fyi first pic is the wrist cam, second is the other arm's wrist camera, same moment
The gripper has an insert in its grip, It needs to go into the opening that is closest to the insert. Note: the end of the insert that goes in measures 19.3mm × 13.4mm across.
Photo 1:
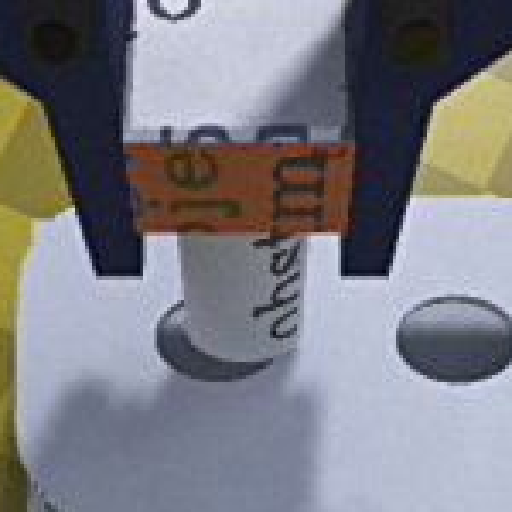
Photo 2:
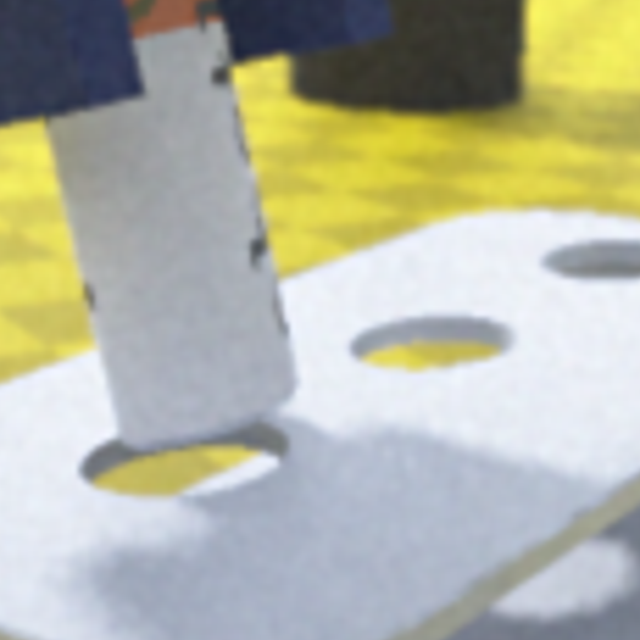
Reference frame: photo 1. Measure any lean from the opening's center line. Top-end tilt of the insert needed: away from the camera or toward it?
The top end needs tilting 15° toward the camera.

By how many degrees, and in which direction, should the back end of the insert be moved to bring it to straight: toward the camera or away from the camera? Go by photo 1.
15°, toward the camera

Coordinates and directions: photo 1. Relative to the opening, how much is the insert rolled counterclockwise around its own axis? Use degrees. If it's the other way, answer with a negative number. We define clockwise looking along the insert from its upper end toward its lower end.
0

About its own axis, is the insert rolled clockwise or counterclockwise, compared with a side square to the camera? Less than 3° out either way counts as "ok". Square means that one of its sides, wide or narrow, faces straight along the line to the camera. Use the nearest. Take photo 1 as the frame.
ok
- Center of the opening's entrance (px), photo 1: (217, 337)
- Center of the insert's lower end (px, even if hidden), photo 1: (245, 331)
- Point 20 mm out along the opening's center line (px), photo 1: (215, 286)
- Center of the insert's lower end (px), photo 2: (213, 420)
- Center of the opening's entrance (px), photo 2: (186, 454)
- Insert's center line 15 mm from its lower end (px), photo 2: (174, 248)
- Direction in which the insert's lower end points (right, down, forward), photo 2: [0.22, 0.96, 0.19]
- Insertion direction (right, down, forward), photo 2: [-0.01, 0.95, 0.33]
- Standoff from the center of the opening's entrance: 2 mm
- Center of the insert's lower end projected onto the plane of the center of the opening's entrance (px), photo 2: (213, 438)
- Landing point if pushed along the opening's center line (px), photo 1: (244, 334)
